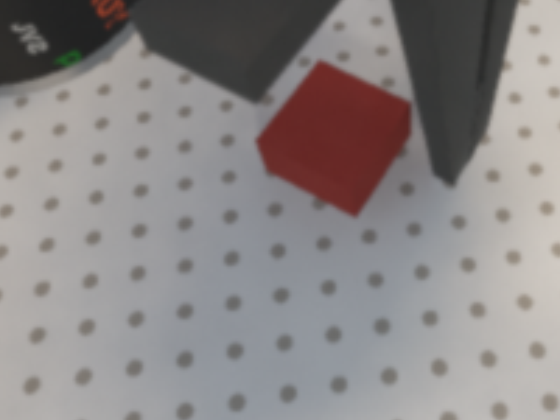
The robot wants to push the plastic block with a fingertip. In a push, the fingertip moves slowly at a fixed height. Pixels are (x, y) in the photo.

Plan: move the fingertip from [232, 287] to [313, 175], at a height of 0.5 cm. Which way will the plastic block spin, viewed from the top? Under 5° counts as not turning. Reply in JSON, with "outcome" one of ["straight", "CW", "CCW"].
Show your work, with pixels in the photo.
In the photo, it goes mostly up.
The center of mass is at [337, 137]. Projected to the push's height, it's at [338, 142].
The push's line passes through the center of mass.
Pushing up, through the center of mass, slides it with almost no turn.
Answer: {"outcome": "straight"}
